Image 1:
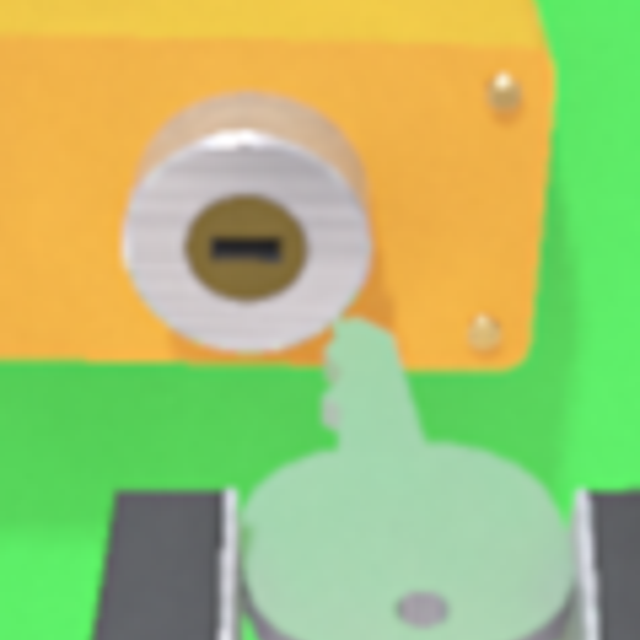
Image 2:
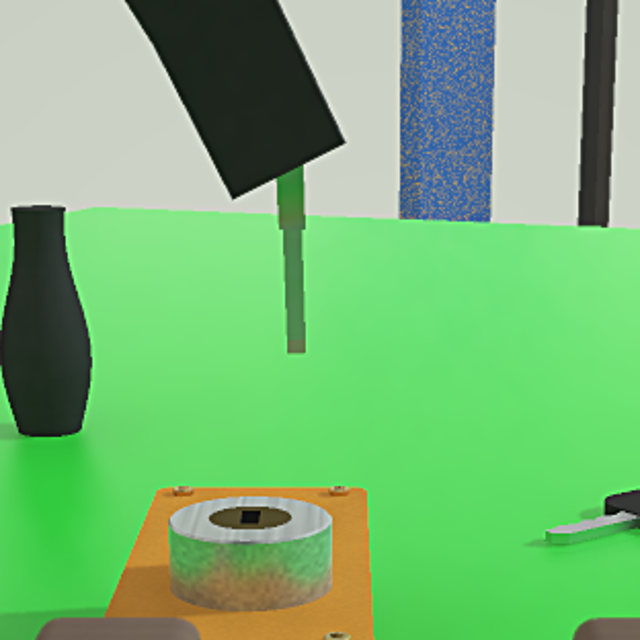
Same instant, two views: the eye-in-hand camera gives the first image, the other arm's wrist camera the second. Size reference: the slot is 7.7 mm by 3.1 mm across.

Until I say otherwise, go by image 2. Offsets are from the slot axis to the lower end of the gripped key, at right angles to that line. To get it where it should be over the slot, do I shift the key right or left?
left
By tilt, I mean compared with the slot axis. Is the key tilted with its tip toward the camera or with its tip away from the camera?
It's tilted 8° with its tip away from the camera.
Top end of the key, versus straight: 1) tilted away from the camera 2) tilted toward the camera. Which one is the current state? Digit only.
2
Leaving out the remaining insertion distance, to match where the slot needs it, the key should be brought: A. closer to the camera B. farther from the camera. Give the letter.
B
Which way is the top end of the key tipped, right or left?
It's tipped left.
